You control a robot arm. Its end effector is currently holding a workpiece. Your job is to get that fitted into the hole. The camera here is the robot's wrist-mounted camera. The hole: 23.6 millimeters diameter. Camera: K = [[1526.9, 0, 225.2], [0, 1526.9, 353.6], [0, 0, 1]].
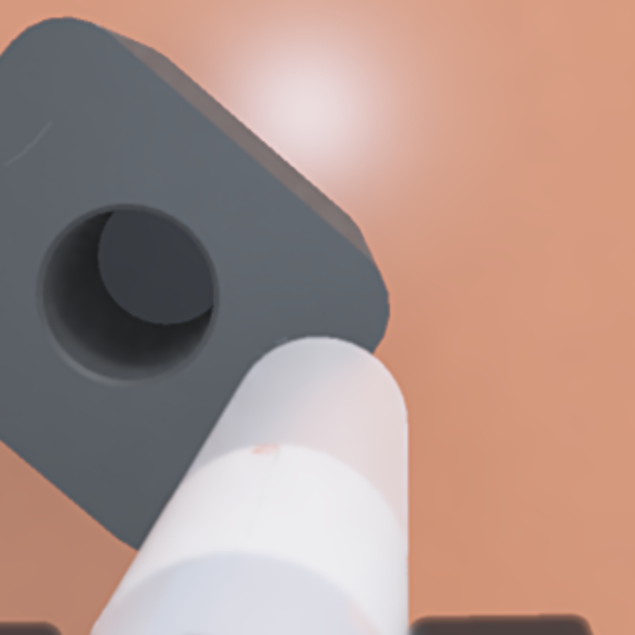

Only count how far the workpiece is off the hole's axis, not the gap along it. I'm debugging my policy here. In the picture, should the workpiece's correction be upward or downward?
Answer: Upward
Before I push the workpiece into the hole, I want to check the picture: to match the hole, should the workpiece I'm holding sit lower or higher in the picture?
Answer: higher
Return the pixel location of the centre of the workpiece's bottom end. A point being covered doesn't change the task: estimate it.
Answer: (319, 422)
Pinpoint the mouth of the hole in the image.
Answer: (127, 296)
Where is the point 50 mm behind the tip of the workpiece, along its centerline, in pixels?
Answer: (290, 526)
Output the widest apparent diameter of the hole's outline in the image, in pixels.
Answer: 173 px
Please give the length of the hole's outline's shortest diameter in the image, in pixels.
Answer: 169 px
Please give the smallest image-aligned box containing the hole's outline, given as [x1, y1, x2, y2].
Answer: [41, 209, 213, 381]
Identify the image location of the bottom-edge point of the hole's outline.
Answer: (128, 381)
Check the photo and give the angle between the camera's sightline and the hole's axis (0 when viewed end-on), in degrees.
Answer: 9°
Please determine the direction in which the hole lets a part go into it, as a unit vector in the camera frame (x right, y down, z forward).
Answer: [0.05, -0.16, 0.99]
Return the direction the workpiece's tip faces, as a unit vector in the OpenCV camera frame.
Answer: [0.12, -0.16, 0.98]
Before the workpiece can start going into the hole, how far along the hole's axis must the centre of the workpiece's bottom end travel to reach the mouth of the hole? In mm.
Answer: Hard to tell when looking along the axis: about 7 to 28 mm. A side view would settle it.
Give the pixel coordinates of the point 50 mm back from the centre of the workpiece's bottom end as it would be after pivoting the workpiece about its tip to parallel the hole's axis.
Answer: (324, 525)
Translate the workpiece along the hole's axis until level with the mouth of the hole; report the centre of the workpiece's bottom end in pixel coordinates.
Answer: (318, 405)
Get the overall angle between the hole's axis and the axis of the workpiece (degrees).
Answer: 4°
